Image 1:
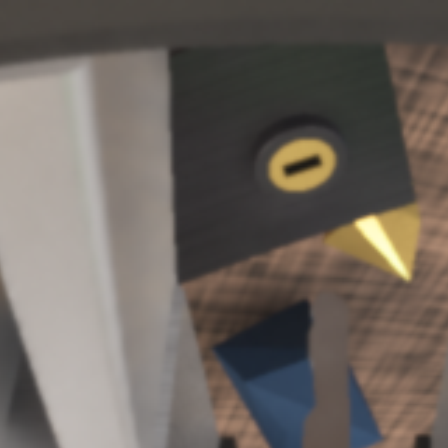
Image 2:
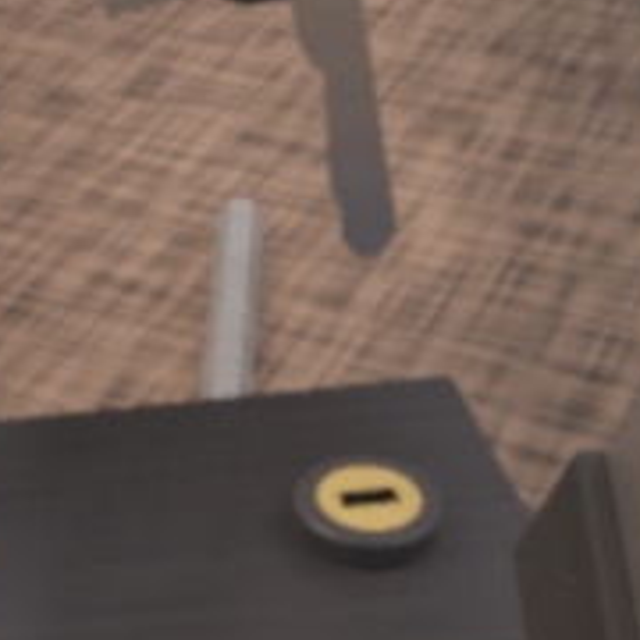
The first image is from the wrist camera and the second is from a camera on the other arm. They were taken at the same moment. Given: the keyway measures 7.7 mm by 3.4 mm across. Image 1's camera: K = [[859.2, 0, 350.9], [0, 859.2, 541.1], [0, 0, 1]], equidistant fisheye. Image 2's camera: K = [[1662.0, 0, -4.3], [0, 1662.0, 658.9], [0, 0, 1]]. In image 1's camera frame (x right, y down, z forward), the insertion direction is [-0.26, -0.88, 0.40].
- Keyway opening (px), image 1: (302, 165)
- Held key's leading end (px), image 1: (327, 297)
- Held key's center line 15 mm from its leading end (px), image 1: (326, 368)
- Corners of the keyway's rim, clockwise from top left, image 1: (281, 166), (319, 153), (323, 165), (285, 177)
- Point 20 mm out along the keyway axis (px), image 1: (327, 233)
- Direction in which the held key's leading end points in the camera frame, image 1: [-0.01, -0.91, 0.41]
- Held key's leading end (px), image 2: (368, 251)
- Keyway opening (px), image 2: (369, 497)
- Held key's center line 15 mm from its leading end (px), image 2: (348, 132)
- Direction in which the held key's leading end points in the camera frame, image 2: [0.29, 0.71, 0.64]
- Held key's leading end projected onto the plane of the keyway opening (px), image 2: (337, 496)
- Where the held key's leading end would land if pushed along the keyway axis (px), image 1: (282, 168)
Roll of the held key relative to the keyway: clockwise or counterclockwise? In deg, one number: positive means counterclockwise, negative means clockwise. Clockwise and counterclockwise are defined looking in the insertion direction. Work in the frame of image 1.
-12
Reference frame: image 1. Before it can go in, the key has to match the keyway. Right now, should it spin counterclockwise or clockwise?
counterclockwise
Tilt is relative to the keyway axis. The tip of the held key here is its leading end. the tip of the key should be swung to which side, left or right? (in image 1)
left
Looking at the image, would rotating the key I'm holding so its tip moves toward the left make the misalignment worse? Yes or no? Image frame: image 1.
No
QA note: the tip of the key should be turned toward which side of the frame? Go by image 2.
Left
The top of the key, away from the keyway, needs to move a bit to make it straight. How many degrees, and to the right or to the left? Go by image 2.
14° to the right
